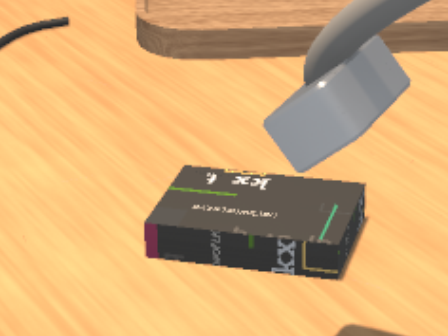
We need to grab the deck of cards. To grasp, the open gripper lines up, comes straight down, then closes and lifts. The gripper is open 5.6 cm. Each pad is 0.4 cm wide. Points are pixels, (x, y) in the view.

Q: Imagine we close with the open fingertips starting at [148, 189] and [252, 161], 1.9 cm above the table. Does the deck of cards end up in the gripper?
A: No.
